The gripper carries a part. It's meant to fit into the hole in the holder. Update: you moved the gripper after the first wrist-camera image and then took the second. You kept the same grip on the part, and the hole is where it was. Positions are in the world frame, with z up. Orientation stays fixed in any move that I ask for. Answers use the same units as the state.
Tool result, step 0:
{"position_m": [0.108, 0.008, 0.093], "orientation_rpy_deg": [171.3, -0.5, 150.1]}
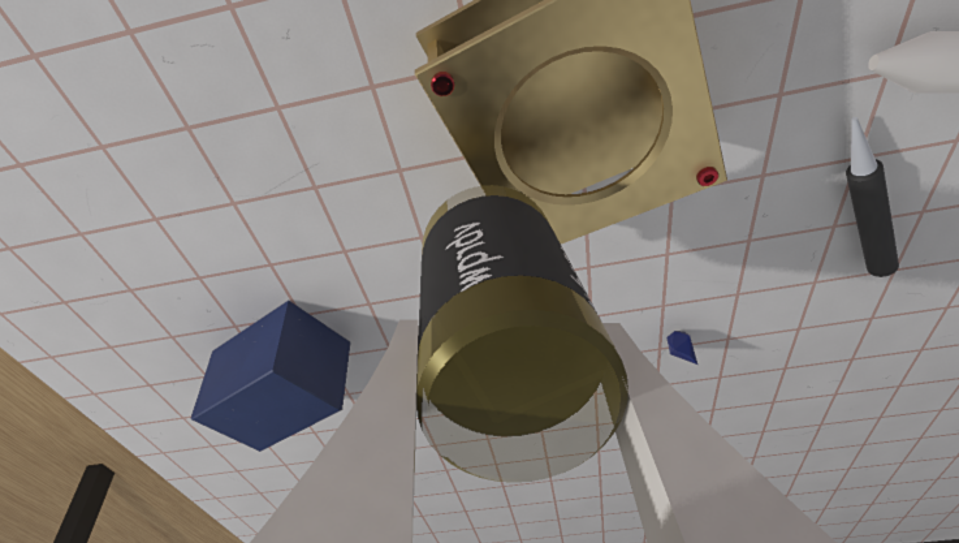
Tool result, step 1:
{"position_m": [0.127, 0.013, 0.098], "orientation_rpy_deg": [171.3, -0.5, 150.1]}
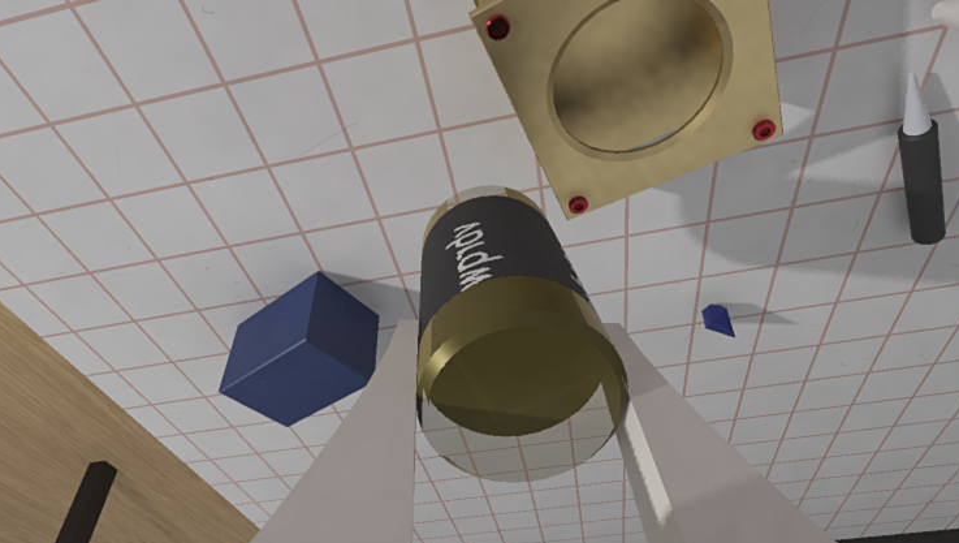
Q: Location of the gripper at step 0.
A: [0.108, 0.008, 0.093]
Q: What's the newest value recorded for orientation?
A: [171.3, -0.5, 150.1]
